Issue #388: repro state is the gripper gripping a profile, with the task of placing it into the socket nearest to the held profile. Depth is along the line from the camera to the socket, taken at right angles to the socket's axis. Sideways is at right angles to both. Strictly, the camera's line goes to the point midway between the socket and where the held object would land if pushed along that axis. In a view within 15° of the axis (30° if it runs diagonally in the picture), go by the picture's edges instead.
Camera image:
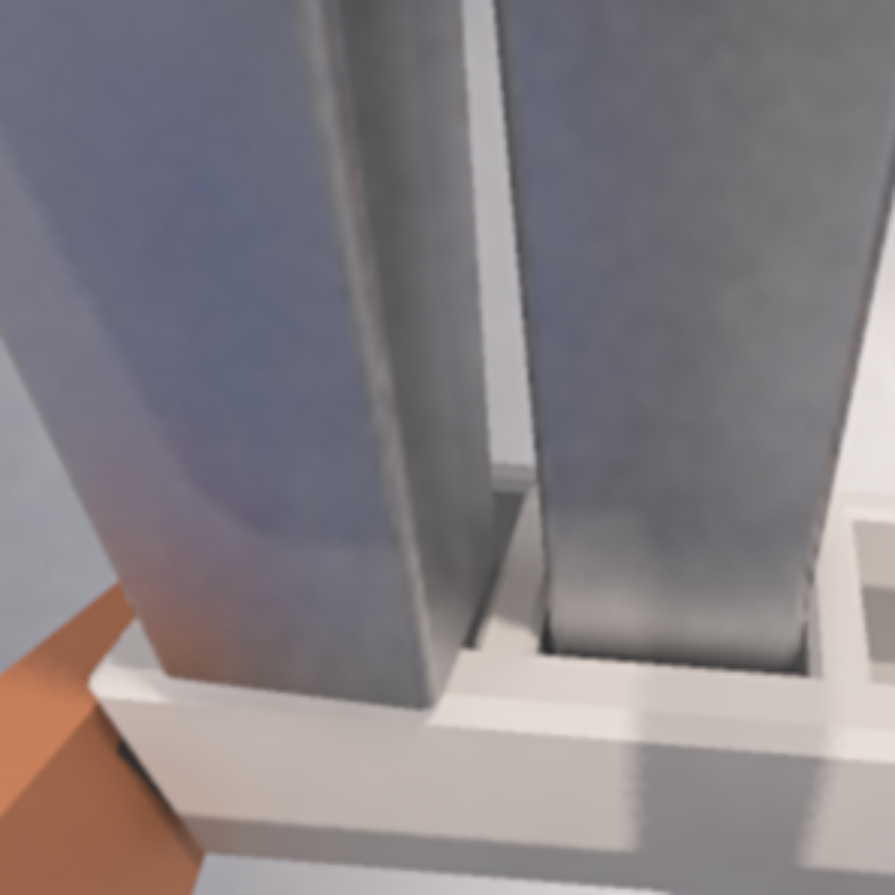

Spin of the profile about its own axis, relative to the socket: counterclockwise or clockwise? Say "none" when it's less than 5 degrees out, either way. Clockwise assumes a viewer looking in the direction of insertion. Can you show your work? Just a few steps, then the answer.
Across its leading end, its midline runs from (219, 586) to (471, 620)
Matched to the socket, that would run from (218, 587) to (471, 619)
So it's rolled about 1° clockwise
=> none

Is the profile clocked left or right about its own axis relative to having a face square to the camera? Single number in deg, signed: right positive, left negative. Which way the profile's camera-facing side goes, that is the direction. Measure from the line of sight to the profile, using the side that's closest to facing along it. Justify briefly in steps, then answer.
Across its leading end, its midline runs from (219, 586) to (471, 620)
Square to the camera, that would run from (205, 628) to (471, 581)
So it's rolled about 28° left
=> -28

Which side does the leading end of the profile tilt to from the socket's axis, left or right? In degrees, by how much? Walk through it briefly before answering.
Leading end at (346, 603)
30 mm back along its center line: (245, 183)
If it were straight, that would be at (207, 181)
The difference has a component of 37.2 px right
At about 20.33 px/mm, that's 37.2 / 20.33 = 1.8 mm
Its back end leans asin(1.8 / 30) = 3° that way, so its leading end points left
=> Left, 3 degrees

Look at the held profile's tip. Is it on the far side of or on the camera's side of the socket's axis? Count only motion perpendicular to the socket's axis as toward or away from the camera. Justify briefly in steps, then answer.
Leading end at (346, 603), socket at (377, 545)
Gap along the axis ≈ 0.8 mm
Pushed straight in, it lands at (348, 611)
Its miss has a component of 57.9 px towards the camera
Scale that way ≈ 7.51 px/mm
Offset = 57.9 / 7.51 = 7.7 mm
=> Camera's side

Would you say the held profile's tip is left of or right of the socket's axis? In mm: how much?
Left, 3.7 mm

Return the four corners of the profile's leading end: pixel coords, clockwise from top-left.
(272, 513), (500, 545), (436, 713), (153, 676)

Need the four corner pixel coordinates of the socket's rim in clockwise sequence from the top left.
(301, 466), (526, 484), (471, 642), (195, 619)

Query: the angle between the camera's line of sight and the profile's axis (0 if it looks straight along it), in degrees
50 degrees

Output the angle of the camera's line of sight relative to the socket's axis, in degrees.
54 degrees
